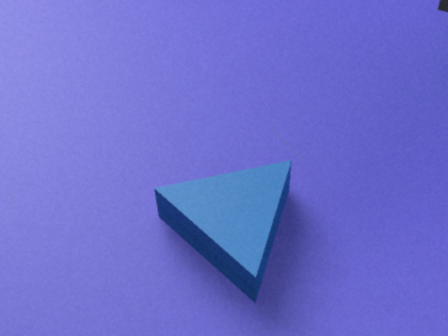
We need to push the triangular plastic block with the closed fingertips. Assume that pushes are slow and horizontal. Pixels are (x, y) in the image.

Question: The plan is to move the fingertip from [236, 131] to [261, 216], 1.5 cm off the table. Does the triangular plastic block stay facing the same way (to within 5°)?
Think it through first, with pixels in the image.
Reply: In the image, it goes mostly down.
The center of mass is at [234, 221]. Projected to the push's height, it's at [233, 214].
The push's line passes right of the center of mass.
Pushing down, right of the center of mass, turns it clockwise.
Answer: No
